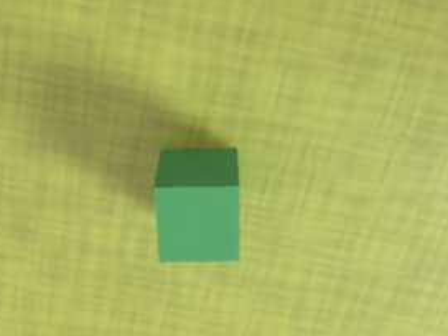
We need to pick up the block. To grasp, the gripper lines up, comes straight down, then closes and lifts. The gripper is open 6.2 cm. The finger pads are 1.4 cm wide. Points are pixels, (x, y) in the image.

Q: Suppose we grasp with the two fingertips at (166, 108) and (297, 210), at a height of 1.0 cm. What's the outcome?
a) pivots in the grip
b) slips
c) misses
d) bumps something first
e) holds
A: b
